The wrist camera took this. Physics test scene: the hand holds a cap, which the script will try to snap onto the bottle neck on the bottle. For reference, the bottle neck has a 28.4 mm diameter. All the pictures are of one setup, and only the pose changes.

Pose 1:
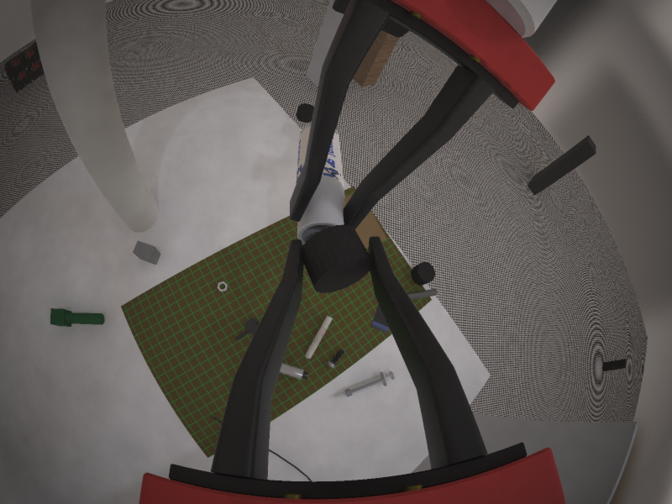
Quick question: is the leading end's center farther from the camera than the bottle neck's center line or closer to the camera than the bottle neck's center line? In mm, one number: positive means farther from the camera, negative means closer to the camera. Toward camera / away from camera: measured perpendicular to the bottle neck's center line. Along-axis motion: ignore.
-0.8
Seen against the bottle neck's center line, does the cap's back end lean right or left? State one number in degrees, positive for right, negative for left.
20.5
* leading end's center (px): (328, 244)
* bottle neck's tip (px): (321, 236)
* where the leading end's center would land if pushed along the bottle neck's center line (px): (328, 235)

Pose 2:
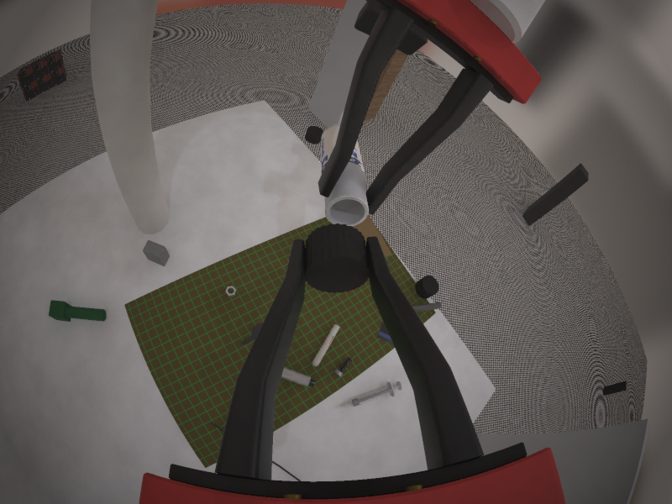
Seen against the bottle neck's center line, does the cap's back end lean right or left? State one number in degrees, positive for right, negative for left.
0.0
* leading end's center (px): (335, 244)
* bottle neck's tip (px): (347, 212)
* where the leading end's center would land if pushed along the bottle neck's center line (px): (333, 213)

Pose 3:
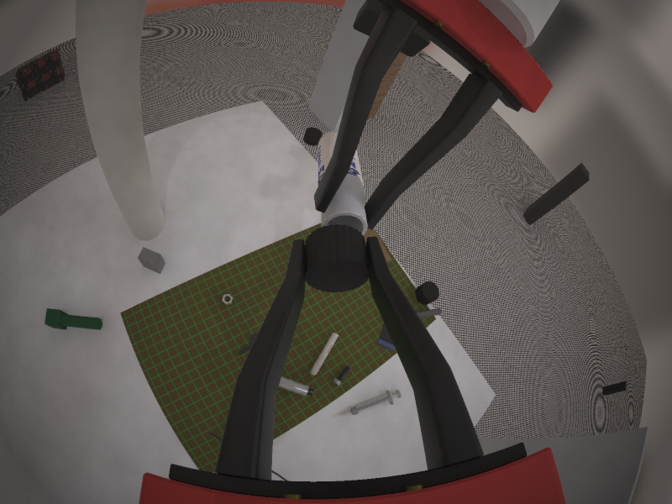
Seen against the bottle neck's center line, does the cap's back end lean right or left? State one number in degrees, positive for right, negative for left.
0.0
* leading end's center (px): (335, 244)
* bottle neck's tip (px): (344, 228)
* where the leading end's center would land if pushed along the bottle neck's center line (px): (334, 229)

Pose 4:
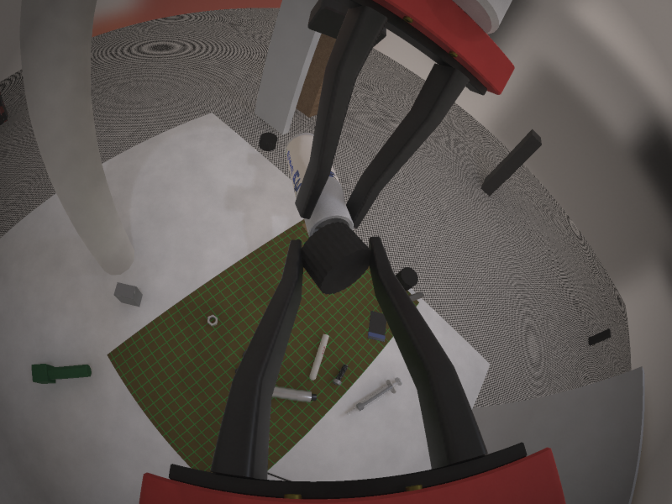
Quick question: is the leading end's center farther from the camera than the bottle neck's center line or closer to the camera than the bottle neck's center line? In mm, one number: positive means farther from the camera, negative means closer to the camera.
-1.5
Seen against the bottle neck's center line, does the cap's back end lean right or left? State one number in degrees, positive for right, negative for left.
19.3
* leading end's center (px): (325, 245)
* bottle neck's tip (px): (331, 231)
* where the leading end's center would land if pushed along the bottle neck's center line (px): (321, 233)

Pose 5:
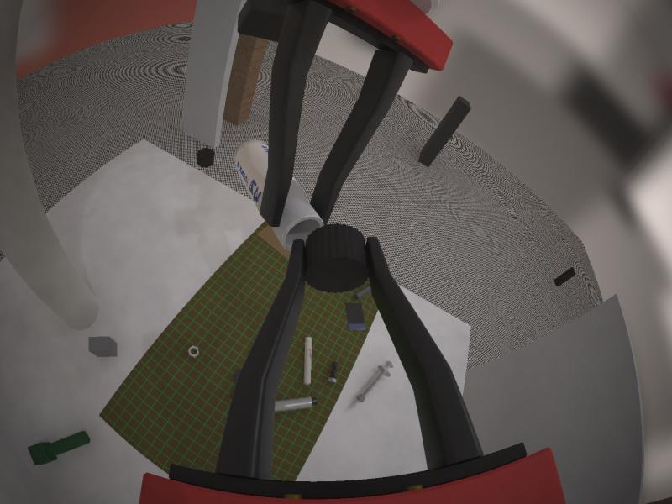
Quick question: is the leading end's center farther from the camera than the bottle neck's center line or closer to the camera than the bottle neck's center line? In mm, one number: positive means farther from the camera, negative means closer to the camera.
6.3
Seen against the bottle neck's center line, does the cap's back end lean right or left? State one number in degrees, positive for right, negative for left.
-25.6
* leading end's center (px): (335, 244)
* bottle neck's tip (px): (303, 234)
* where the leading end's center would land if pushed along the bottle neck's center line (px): (323, 228)

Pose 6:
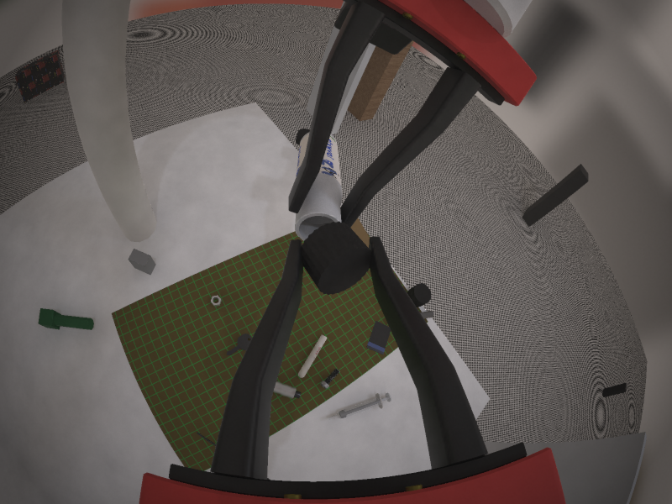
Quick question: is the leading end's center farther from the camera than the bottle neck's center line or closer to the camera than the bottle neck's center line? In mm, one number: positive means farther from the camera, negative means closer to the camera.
2.5
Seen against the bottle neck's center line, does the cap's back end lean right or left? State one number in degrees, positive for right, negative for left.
28.0
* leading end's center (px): (326, 245)
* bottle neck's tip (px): (318, 229)
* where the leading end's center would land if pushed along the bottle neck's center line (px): (325, 232)

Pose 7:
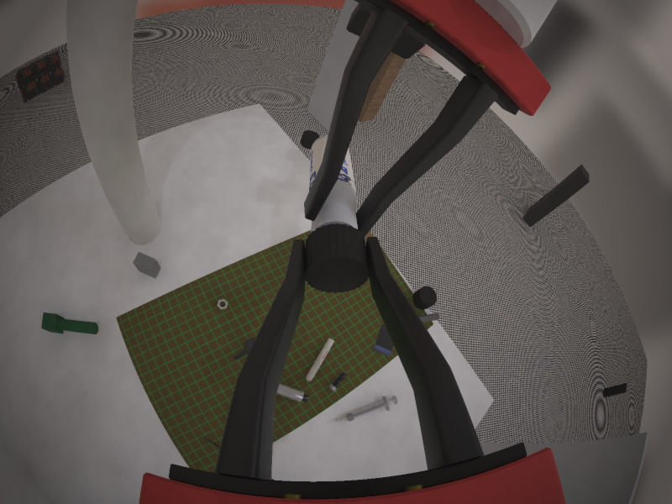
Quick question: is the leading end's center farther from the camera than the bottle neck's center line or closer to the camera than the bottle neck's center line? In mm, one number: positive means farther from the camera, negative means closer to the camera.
0.0
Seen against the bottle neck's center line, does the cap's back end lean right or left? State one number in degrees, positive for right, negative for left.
0.0
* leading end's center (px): (335, 244)
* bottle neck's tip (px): (334, 237)
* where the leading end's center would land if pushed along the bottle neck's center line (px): (334, 237)

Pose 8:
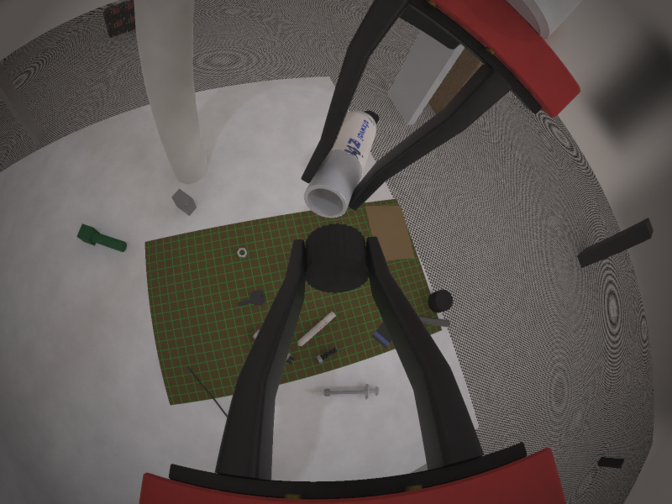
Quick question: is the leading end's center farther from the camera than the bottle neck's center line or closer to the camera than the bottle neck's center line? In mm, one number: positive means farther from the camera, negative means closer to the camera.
4.6
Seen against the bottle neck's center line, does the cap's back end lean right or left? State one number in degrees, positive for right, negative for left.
16.6
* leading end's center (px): (335, 244)
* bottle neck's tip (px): (325, 202)
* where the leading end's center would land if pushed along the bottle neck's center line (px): (345, 215)
